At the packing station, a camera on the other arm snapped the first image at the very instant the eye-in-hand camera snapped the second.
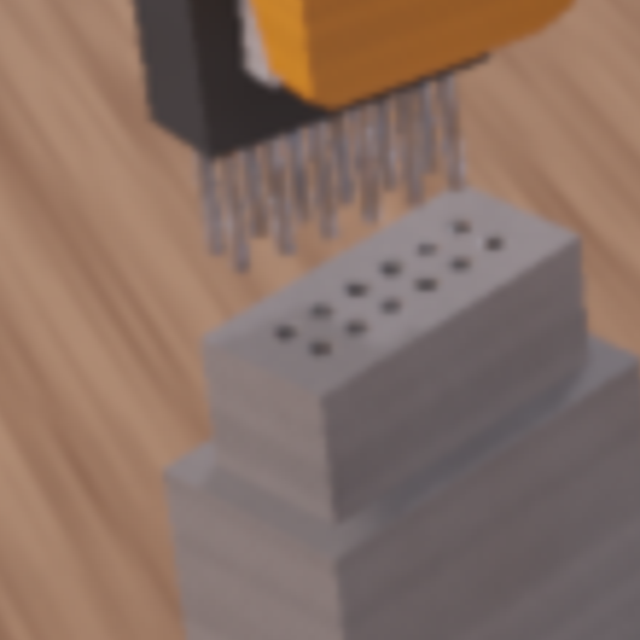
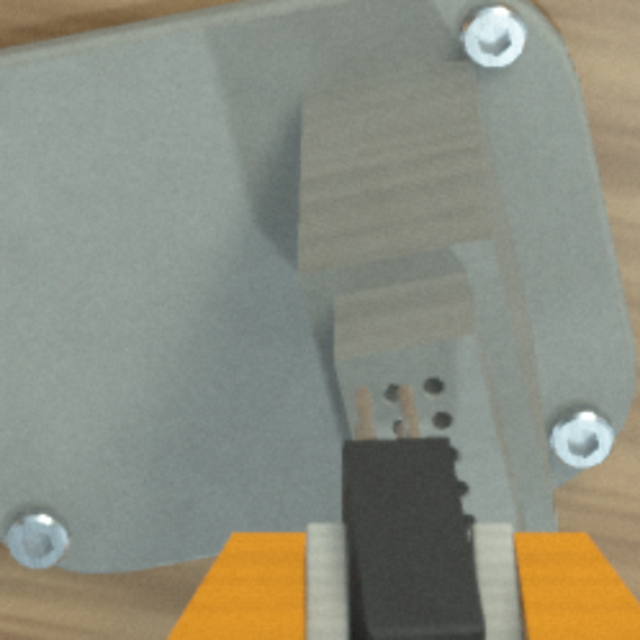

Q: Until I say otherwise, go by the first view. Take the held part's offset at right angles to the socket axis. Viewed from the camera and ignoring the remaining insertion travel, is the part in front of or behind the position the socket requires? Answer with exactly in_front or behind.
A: in_front

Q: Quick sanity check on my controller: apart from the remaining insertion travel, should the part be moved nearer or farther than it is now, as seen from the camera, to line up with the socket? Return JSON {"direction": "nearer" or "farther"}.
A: {"direction": "farther"}

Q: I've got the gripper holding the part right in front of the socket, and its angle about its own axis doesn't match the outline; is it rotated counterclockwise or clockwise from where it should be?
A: It's rotated 12° clockwise from where it should be.

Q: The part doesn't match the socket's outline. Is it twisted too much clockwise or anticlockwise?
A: clockwise

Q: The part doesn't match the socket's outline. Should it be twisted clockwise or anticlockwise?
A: anticlockwise

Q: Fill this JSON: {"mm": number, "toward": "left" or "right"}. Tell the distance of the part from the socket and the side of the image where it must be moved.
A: {"mm": 2.4, "toward": "right"}

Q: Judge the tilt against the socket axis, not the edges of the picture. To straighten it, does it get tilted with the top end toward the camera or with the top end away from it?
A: Top toward
